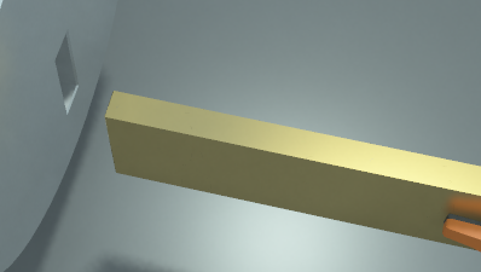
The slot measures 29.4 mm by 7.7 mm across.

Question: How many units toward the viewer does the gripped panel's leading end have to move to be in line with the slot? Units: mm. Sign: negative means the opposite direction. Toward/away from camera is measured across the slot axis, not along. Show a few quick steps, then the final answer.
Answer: Tip at (114, 133), slot at (67, 73)
Gap along the axis ≈ 15.6 mm
Pushed straight in, it lands at (51, 115)
Its miss has a component of 4.1 px toward the viewer
Scale that way ≈ 0.97 px/mm
Offset = 4.1 / 0.97 = 4.2 mm
Answer: -4.2
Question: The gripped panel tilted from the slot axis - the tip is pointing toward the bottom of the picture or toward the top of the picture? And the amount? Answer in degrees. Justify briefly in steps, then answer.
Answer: Tip at (114, 133)
50 mm back along its center line: (323, 177)
If it were straight, that would be at (320, 190)
The difference has a component of 13.6 px toward the top of the picture
At about 4.37 px/mm, that's 13.6 / 4.37 = 3.1 mm
Its rear end leans asin(3.1 / 50) = 4° that way, so its tip points toward the bottom of the picture
Answer: Down, 4°
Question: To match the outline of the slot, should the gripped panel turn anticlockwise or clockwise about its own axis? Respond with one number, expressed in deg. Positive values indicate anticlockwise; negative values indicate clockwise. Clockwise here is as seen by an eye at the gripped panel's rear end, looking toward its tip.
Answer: 4
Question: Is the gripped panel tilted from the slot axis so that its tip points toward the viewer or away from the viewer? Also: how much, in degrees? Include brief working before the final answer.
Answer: If it were straight, the gripped panel would be seen about 80° from end-on
It's seen about 78° from end-on
Its rear end leans 80 - 78 = 2° toward the viewer, so its tip points away from the viewer
Answer: Away, 2°
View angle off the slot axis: 77°
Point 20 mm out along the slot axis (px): (147, 95)
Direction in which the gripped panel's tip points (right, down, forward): [-0.98, -0.19, 0.11]
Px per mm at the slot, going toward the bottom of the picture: 4.2
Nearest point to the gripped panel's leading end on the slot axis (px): (129, 90)
